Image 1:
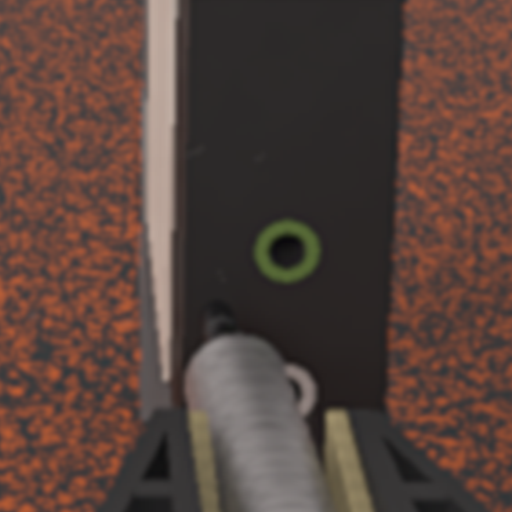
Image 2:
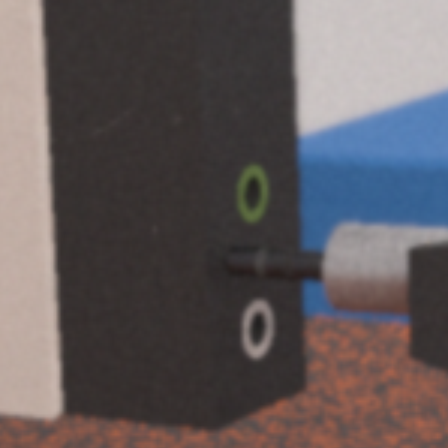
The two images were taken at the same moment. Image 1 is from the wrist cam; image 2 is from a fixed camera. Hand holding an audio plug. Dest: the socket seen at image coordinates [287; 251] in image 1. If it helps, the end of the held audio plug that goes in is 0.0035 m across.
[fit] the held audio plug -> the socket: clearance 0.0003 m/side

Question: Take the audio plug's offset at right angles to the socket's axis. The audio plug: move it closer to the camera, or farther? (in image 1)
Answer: Closer

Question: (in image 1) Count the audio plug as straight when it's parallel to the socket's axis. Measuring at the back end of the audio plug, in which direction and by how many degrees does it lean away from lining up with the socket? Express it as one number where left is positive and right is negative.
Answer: -3°

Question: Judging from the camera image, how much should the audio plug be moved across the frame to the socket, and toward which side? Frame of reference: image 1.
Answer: 9 mm toward the right

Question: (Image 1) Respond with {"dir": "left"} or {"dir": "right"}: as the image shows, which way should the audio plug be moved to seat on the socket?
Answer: {"dir": "right"}
